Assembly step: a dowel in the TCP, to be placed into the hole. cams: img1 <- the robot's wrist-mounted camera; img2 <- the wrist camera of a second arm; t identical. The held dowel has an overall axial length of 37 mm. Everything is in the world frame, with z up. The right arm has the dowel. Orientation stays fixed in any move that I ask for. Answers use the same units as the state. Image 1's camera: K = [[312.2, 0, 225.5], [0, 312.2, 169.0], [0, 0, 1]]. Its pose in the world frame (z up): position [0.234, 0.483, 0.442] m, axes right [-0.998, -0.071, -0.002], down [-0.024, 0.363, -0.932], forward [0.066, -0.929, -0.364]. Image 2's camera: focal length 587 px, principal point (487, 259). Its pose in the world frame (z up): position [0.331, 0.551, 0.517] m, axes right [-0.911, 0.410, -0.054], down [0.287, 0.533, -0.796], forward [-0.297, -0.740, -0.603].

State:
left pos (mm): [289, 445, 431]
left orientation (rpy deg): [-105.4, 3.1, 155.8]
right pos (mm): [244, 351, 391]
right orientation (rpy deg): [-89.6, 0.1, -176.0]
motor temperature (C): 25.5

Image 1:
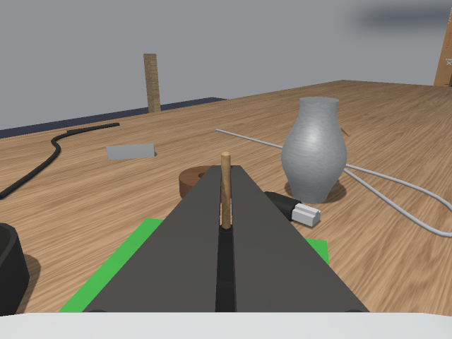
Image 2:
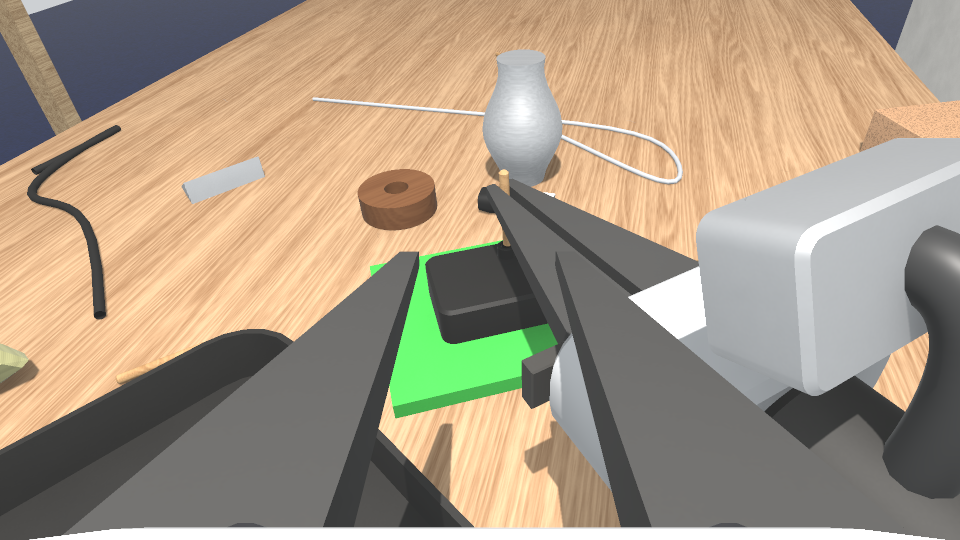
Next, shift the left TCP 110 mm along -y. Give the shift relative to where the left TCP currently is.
[0, -110, 0]
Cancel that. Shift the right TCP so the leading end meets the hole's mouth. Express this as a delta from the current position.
[0, -2, -1]
